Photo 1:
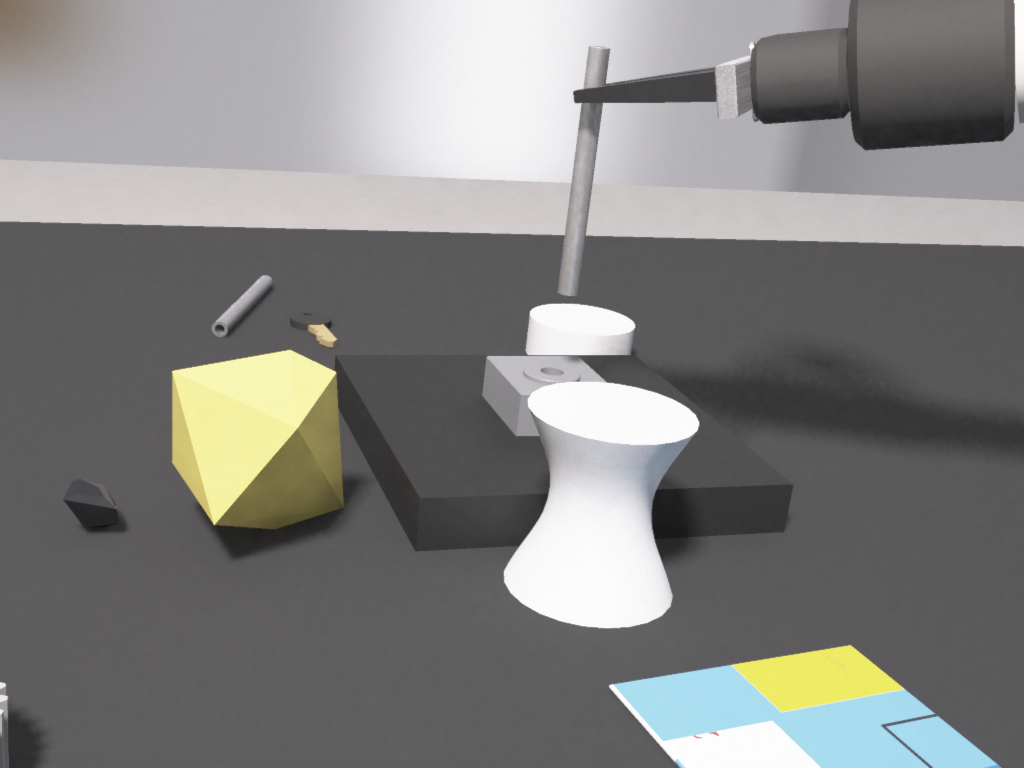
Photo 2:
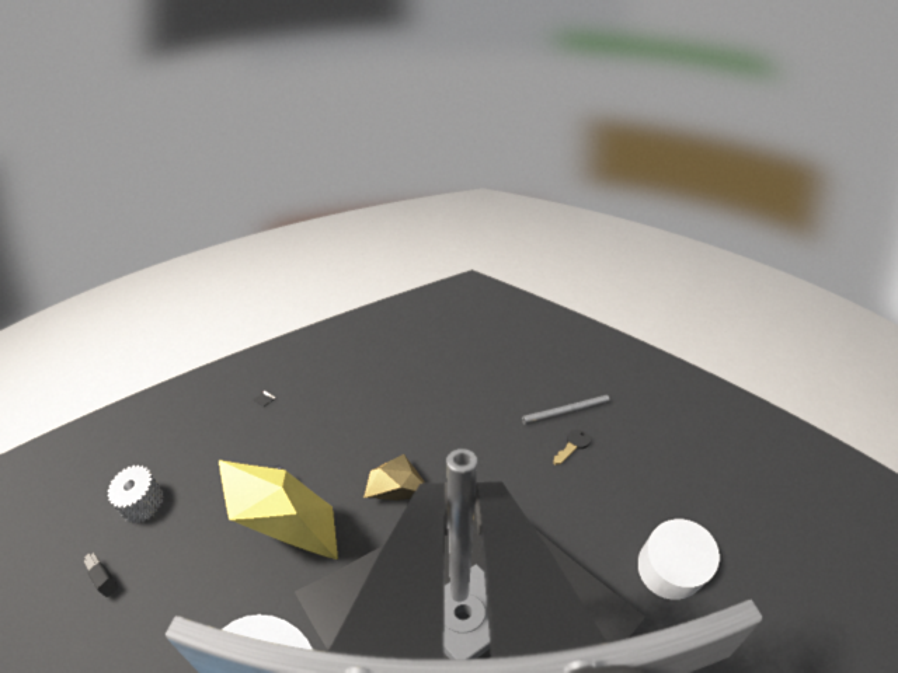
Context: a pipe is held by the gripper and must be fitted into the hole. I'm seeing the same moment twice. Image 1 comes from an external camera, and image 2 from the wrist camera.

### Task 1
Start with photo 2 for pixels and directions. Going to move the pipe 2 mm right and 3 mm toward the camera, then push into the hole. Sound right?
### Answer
No. That move goes the wrong way. Move the pipe 2 mm right and 3 mm away from the camera. Then push it straight in.
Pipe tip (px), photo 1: (567, 293)
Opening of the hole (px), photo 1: (552, 371)
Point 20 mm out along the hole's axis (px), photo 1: (558, 321)
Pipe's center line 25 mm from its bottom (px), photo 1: (576, 226)
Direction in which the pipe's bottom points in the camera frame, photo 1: [-0.11, 0.94, 0.33]
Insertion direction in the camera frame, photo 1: [-0.11, 0.94, 0.33]
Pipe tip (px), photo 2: (459, 594)
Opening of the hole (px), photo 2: (463, 612)
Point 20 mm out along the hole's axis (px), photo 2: (463, 598)
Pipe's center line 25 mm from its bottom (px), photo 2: (460, 569)
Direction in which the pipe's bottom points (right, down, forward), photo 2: [0.01, 0.86, 0.51]
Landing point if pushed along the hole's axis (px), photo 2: (459, 617)
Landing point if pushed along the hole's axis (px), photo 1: (557, 374)
